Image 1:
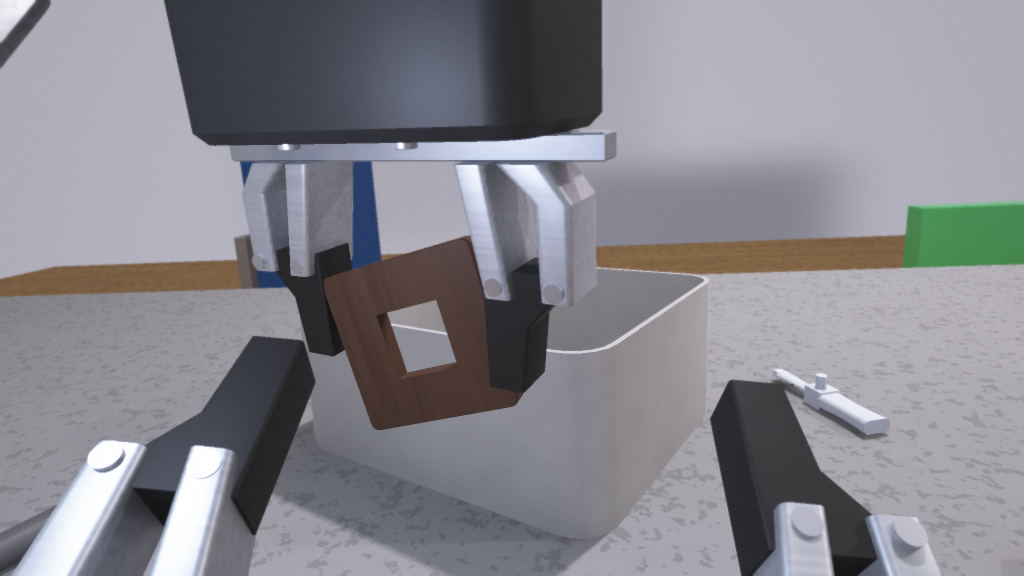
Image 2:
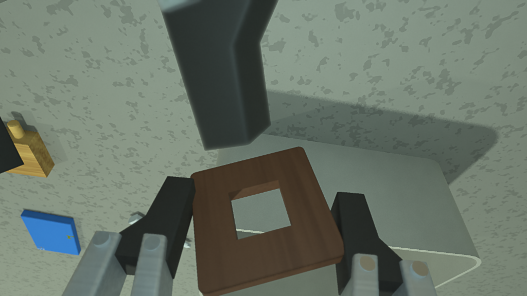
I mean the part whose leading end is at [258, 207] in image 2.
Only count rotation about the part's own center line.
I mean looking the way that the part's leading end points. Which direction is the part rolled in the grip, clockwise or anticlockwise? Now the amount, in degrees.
Clockwise, 17.2°
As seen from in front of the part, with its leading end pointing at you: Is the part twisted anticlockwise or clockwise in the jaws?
Anticlockwise
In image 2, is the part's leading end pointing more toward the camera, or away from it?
Toward
